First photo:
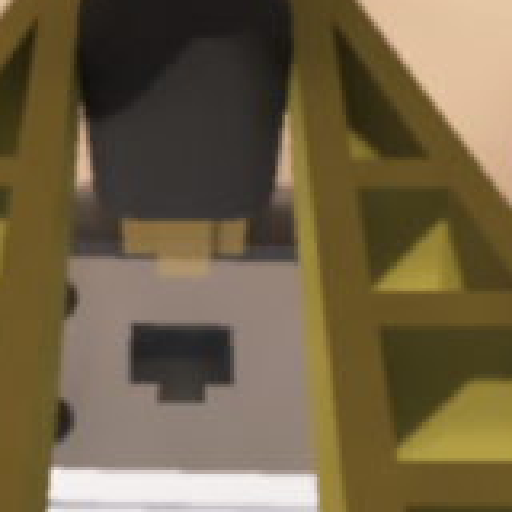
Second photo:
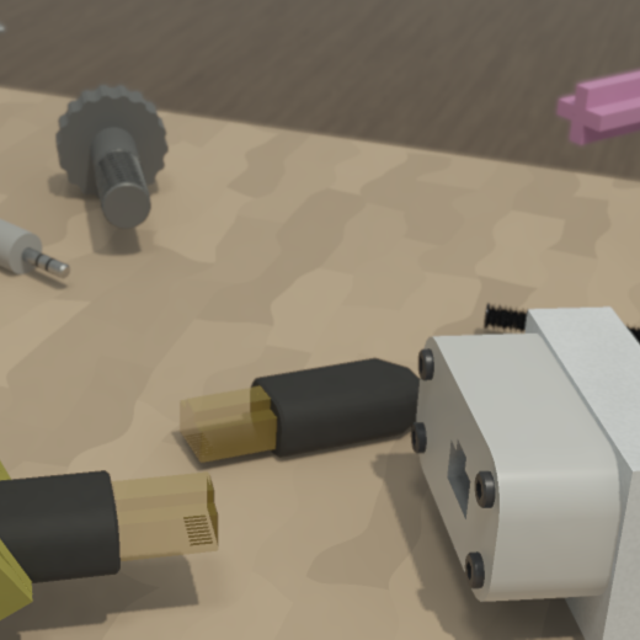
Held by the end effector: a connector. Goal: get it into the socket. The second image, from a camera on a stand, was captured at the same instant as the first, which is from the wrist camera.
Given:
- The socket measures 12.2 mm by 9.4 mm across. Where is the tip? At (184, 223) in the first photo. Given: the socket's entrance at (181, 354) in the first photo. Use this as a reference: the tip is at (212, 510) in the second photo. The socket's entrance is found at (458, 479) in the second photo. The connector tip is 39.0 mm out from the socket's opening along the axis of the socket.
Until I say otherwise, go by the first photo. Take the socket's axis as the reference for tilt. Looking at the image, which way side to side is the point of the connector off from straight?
Right
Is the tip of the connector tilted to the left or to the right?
The tip is tilted to the right.
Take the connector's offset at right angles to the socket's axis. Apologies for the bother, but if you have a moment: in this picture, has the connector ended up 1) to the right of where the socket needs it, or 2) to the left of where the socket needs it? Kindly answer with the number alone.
2
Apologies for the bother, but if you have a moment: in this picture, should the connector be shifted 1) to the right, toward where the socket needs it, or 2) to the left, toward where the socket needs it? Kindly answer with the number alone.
1
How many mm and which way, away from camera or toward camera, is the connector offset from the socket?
1.7 mm away from the camera.
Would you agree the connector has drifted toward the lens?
No
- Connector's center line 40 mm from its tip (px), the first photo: (184, 34)
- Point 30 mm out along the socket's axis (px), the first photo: (201, 275)
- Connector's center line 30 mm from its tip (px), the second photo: (14, 531)
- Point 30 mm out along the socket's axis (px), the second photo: (269, 487)
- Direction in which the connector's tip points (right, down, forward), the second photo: [0.98, -0.08, 0.17]
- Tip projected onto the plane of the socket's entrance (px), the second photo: (461, 500)
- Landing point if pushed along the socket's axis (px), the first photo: (160, 335)
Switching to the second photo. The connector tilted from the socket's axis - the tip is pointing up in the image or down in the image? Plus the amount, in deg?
Up, 3°
